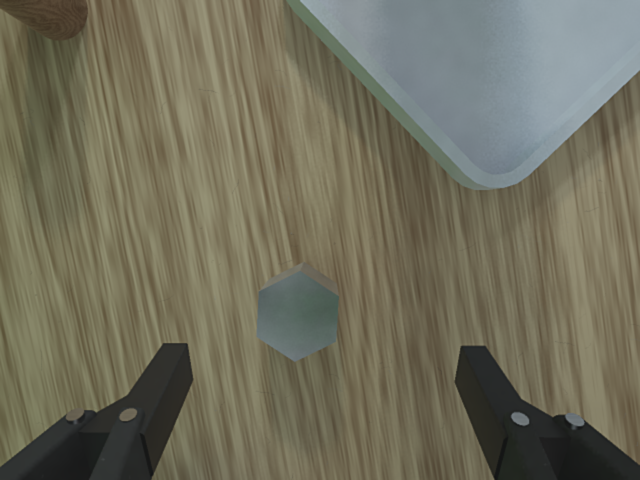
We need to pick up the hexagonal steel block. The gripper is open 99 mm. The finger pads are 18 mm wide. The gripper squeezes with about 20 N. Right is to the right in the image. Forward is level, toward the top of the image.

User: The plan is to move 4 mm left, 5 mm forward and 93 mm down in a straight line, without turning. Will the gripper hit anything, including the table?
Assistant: No.
